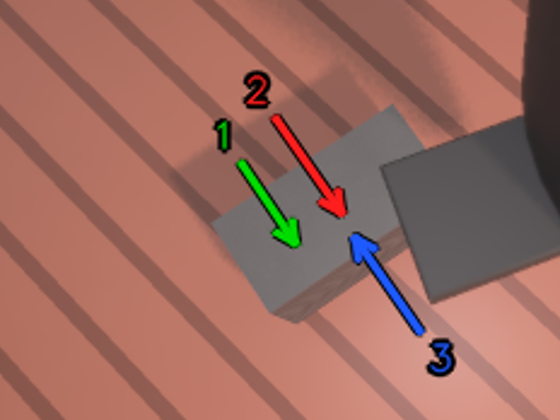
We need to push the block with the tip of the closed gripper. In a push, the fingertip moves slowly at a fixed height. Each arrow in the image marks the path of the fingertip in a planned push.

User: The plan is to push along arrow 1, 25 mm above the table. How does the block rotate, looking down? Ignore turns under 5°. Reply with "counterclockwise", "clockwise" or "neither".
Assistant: counterclockwise
